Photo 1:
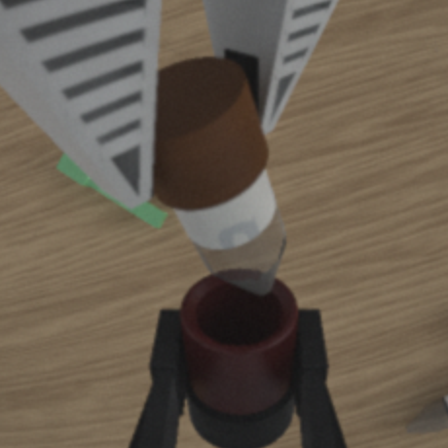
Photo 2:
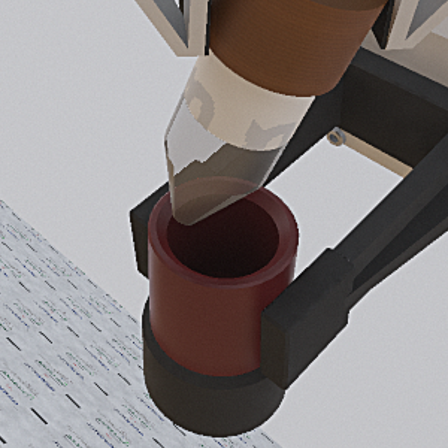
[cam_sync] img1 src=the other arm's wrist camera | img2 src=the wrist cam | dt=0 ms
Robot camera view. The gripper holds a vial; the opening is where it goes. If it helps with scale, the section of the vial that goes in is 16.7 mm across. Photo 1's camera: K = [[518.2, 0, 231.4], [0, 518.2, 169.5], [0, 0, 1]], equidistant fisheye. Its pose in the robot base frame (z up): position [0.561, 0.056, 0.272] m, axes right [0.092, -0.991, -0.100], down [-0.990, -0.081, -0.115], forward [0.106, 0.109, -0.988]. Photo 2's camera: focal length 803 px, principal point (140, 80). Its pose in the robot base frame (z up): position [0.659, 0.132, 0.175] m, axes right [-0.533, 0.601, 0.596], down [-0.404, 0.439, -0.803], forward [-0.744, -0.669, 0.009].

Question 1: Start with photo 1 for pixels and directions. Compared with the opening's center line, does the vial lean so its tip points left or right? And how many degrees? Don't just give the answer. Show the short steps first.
Tip at (262, 286)
50 mm back along its center line: (179, 96)
If it were straight, that would be at (264, 57)
The difference has a component of 83.9 px left
At about 6.61 px/mm, that's 83.9 / 6.61 = 12.7 mm
Its rear end leans asin(12.7 / 50) = 15° that way, so its tip points right
Answer: Right, 15°

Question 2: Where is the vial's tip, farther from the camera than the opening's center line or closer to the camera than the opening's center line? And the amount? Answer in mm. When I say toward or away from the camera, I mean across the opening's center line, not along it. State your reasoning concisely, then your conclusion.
Photo 1: tip at (262, 286), opening at (239, 306)
Photo 2: tip at (184, 214), opening at (222, 226)
Let g be the gap along the axis, d the offset away from photo 1's camera, and s the offset to the right in photo 1
s ≈ 4.9 mm
In photo 1 it looks 4.1 mm out along the axis: 0.68 g + 0.73 d - 0.02 s = 4.1
In photo 2 it looks 1.4 mm out along the axis: 0.68 g - 0.56 d + 0.47 s = 1.4
Solving: g = 1.9 mm, d = 4.0 mm
Answer: Farther, 4.0 mm

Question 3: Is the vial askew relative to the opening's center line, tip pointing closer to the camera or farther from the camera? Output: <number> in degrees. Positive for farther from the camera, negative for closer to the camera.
11
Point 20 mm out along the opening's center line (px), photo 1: (237, 232)
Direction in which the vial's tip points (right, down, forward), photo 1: [0.28, 0.70, 0.65]
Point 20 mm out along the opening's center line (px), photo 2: (228, 133)
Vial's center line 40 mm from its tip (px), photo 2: (282, 24)
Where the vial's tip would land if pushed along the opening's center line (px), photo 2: (184, 223)
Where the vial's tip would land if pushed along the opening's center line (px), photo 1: (262, 293)
